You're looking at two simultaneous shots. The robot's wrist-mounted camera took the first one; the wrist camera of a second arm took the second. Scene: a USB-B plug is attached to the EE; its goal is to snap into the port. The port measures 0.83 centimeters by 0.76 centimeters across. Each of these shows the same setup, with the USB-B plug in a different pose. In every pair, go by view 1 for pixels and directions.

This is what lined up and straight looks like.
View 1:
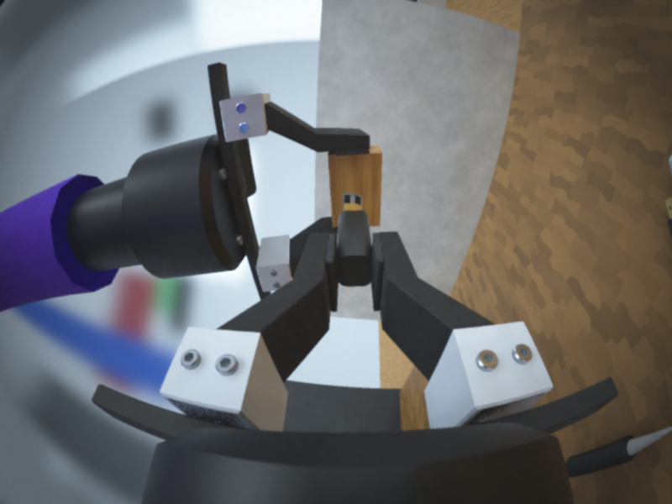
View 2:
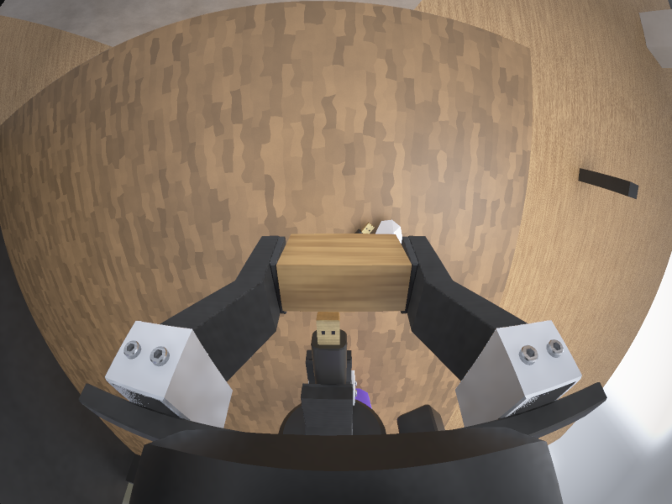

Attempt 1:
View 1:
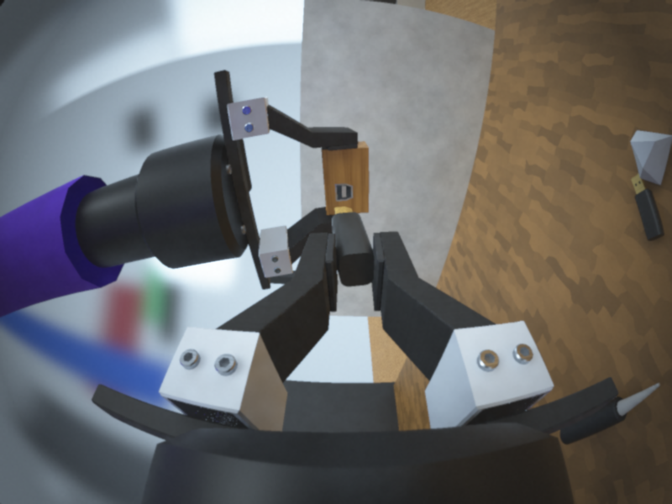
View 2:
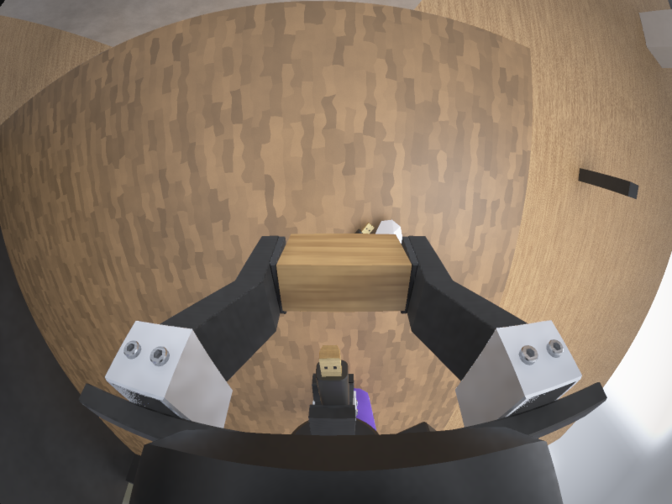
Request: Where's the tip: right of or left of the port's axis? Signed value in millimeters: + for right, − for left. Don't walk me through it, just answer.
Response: -1.8

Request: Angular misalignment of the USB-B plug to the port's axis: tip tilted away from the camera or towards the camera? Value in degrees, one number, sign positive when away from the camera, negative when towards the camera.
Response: 2
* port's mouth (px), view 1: (344, 192)
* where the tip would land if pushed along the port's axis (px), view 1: (340, 192)

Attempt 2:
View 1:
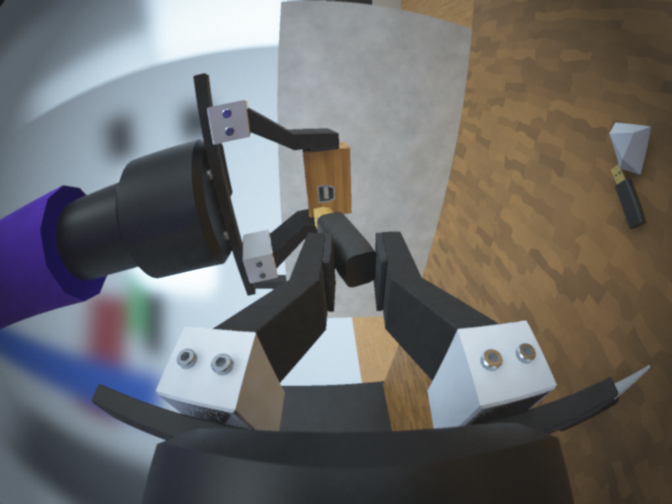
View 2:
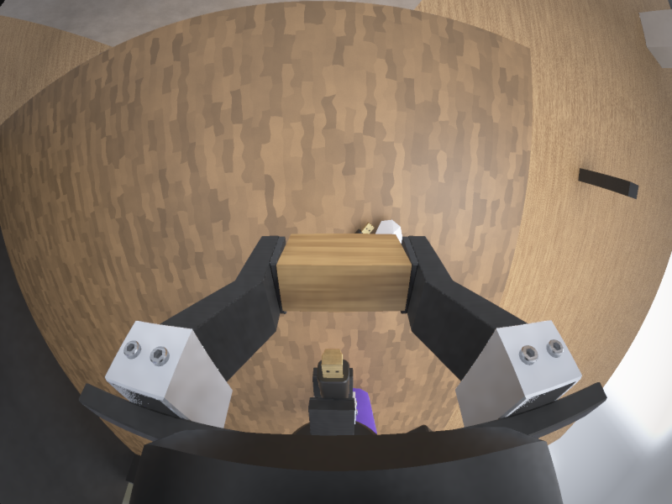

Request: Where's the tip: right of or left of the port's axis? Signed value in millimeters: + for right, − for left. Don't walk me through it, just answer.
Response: -3.9
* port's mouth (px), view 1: (326, 193)
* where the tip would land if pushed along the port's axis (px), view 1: (318, 192)

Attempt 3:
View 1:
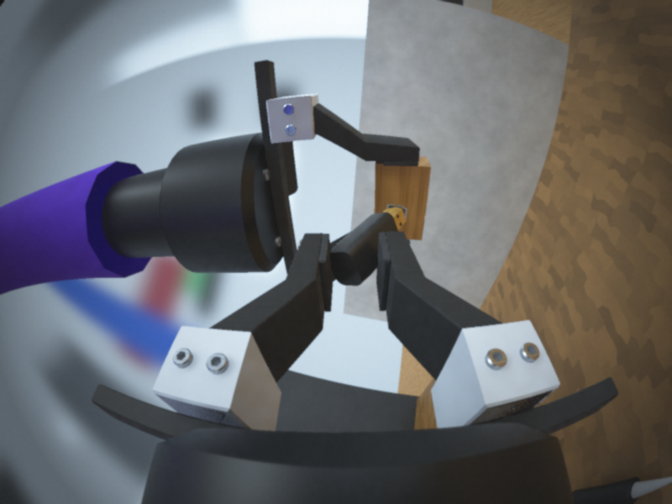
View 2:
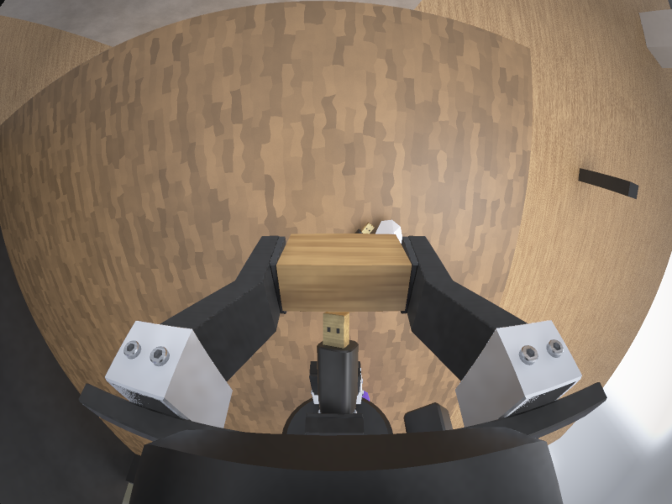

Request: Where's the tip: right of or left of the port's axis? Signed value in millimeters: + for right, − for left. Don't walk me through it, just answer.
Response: 0.2
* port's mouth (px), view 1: (396, 214)
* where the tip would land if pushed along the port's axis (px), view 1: (396, 207)

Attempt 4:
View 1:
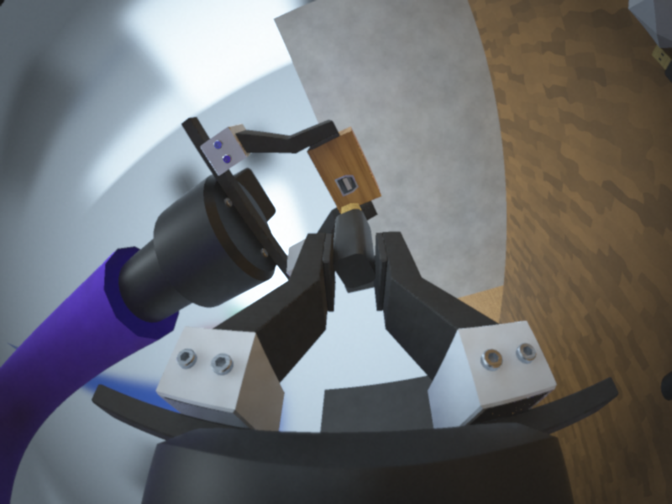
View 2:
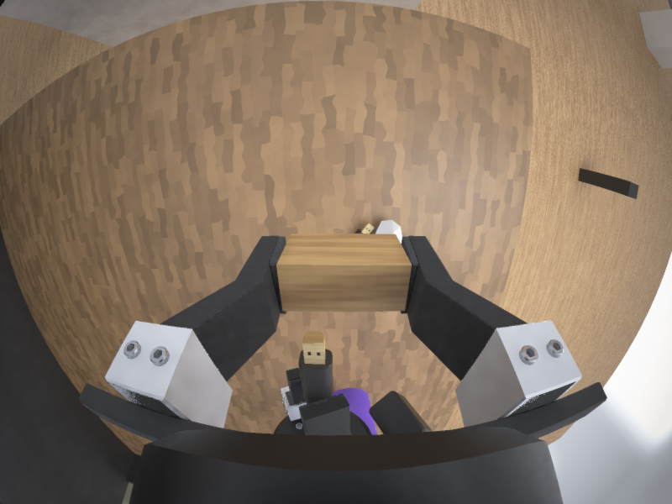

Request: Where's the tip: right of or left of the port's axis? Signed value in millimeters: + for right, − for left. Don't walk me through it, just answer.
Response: 2.4

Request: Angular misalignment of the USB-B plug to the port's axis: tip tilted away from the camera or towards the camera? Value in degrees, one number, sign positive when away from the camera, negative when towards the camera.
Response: -1
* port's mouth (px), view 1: (347, 184)
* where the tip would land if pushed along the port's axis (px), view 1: (352, 194)
